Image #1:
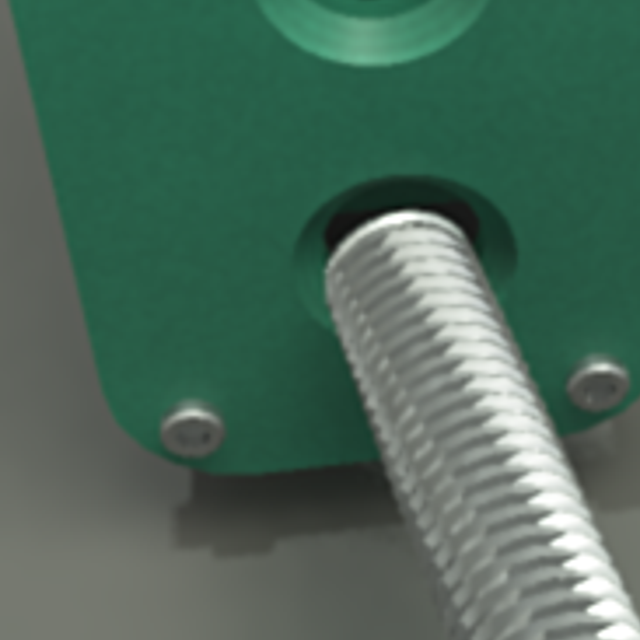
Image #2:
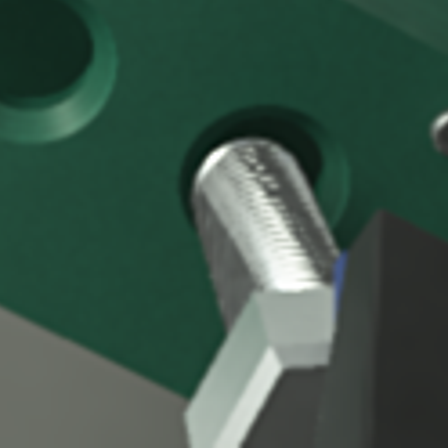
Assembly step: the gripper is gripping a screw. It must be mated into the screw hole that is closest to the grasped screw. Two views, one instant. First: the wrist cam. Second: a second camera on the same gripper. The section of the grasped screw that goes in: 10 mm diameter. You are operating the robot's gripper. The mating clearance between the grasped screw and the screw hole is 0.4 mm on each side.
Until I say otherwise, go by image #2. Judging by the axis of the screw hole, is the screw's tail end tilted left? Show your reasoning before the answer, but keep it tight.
Tip at (249, 194)
30 mm back along its center line: (298, 335)
If it were straight, that would be at (260, 399)
The difference has a component of 42.2 px right
At about 14.12 px/mm, that's 42.2 / 14.12 = 3.0 mm
Its tail end leans asin(3.0 / 30) = 6° that way, so its tip points left
So: no

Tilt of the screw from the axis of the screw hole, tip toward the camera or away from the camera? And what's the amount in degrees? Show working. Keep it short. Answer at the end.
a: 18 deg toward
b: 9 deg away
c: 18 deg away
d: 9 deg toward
Tip at (249, 194)
30 mm back along its center line: (298, 335)
If it were straight, that would be at (260, 399)
The difference has a component of 57.0 px toward the camera
At about 12.77 px/mm, that's 57.0 / 12.77 = 4.5 mm
Its tail end leans asin(4.5 / 30) = 9° that way, so its tip points away from the camera
So: b
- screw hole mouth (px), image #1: (405, 264)
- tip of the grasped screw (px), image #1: (397, 270)
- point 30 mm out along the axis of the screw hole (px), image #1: (444, 616)
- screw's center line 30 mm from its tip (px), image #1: (536, 611)
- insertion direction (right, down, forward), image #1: [-0.15, -0.62, 0.77]
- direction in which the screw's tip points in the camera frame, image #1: [-0.32, -0.59, 0.74]
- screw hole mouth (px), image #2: (264, 184)
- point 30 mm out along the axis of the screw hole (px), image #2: (277, 384)
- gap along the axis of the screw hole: 1.9 mm
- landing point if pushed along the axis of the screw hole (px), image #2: (249, 183)
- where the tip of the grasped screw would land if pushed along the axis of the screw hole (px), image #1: (395, 251)
